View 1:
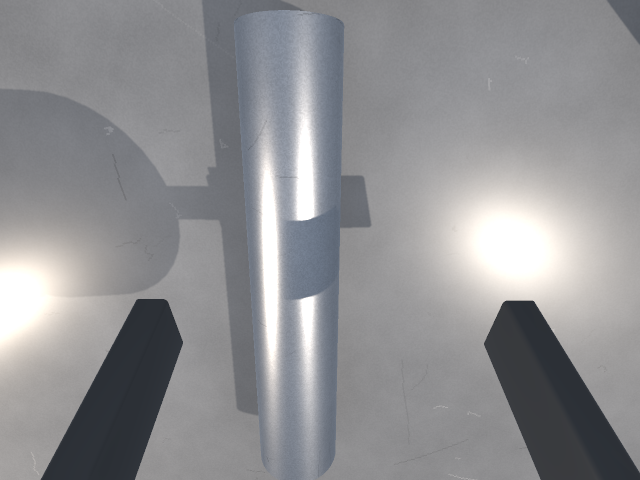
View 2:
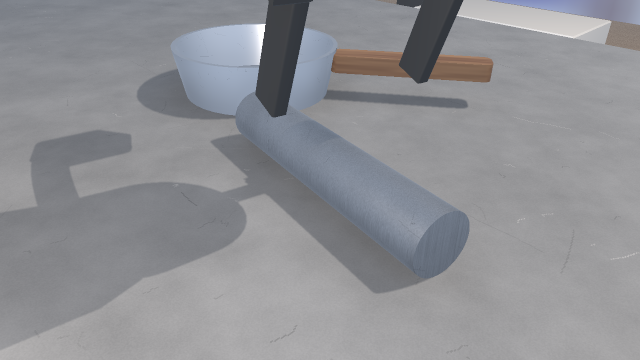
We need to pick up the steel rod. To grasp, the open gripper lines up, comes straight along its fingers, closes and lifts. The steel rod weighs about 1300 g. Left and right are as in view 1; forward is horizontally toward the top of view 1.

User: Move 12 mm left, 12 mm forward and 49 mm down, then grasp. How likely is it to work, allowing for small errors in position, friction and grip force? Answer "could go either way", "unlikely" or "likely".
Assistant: could go either way

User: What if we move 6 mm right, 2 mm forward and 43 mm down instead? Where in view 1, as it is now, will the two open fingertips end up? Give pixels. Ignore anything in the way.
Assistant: (232, 260) and (458, 261)
